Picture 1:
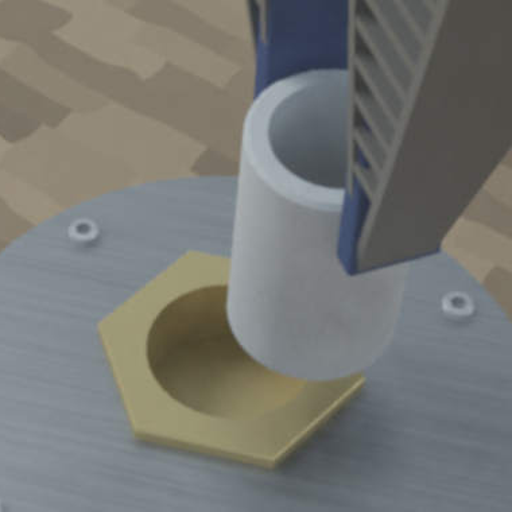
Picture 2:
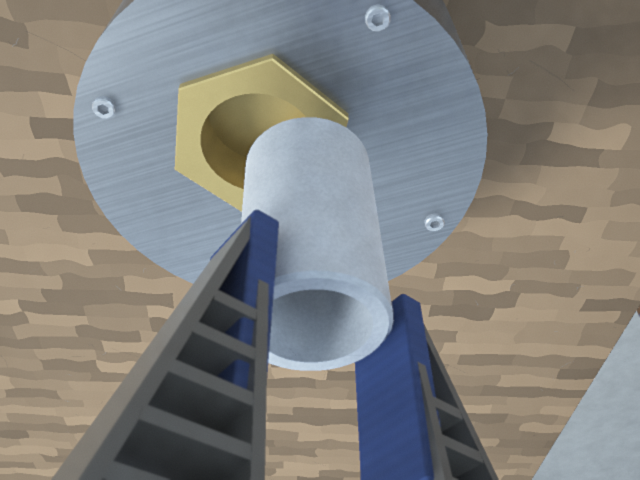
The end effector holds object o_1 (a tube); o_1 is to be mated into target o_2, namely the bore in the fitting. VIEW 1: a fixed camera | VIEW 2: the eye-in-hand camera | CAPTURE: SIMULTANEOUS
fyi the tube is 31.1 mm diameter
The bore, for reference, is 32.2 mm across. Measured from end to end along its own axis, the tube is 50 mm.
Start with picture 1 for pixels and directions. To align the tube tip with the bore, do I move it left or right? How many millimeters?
left, 14.5 mm
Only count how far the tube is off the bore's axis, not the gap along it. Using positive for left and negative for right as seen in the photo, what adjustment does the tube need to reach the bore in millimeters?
+14.5 mm
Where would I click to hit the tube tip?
(311, 309)
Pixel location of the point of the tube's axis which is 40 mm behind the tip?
(332, 172)
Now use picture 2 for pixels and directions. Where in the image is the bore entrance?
(258, 145)
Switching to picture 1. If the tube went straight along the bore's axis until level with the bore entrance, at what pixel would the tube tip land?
(304, 367)
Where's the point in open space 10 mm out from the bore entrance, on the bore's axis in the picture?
(232, 317)
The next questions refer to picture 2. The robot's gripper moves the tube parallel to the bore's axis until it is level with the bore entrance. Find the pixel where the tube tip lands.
(308, 132)
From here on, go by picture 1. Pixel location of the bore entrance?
(229, 349)
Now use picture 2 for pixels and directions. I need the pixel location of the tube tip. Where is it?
(307, 169)
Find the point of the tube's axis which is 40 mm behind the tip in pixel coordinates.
(312, 290)
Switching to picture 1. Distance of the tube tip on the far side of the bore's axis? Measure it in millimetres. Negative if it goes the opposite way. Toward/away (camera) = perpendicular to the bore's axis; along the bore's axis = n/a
-2.2
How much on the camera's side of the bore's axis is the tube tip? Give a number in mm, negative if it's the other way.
2.2
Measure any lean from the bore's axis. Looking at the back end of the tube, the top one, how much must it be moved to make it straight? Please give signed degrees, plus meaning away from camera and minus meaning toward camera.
+3°
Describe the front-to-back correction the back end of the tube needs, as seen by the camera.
Leaning away from the camera
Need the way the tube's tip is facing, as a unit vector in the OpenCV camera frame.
[0.02, 0.64, 0.77]
